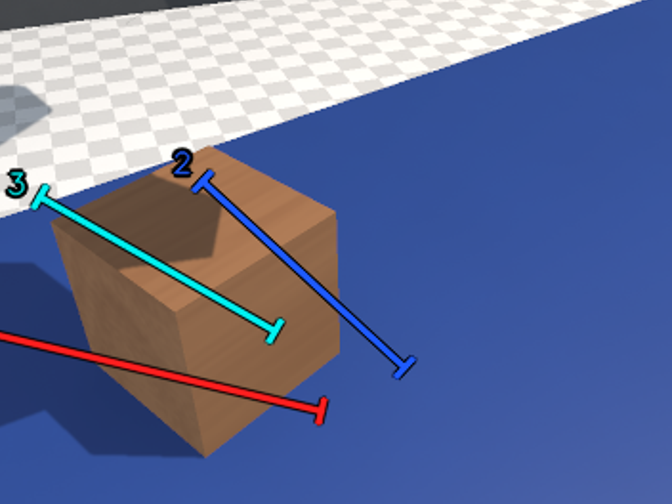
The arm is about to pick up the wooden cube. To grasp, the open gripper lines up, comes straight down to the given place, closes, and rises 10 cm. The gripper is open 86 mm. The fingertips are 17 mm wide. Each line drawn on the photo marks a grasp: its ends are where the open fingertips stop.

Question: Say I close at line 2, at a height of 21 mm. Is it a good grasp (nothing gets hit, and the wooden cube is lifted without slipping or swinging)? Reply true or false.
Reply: true
